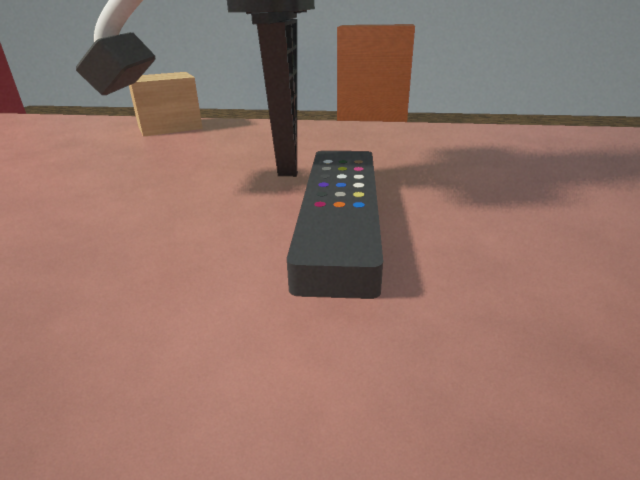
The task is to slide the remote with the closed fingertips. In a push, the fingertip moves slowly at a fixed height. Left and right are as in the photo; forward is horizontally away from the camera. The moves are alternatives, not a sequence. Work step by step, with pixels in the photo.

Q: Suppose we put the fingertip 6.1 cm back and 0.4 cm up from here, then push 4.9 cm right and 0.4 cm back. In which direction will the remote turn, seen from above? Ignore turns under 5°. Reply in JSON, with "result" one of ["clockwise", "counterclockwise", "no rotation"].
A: Center of mass: (340, 205)
Path: (280, 202) to (354, 203)
The line of the push goes through the center of mass.
That leaves almost no lever to turn it.
Answer: {"result": "no rotation"}

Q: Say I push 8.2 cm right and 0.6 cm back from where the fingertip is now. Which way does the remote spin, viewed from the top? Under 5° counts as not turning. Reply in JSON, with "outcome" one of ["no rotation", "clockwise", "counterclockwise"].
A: Center of mass: (340, 205)
Path: (287, 175) to (391, 176)
Looking along the push, its line passes 6.0 cm left of the center of mass.
Pushing on the left turns it clockwise.
Answer: {"outcome": "clockwise"}
